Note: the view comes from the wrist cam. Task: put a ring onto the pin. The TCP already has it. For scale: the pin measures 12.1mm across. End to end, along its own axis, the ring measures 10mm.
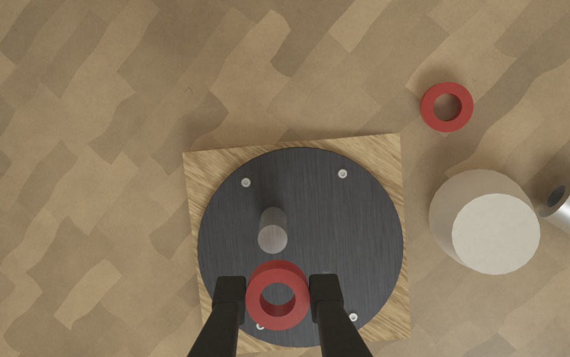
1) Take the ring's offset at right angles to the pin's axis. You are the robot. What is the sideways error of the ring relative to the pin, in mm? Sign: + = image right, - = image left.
+2.4 mm
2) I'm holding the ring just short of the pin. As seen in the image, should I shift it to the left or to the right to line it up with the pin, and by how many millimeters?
To the left, 2.4 mm
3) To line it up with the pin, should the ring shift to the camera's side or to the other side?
the camera's side
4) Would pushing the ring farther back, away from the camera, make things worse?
Yes
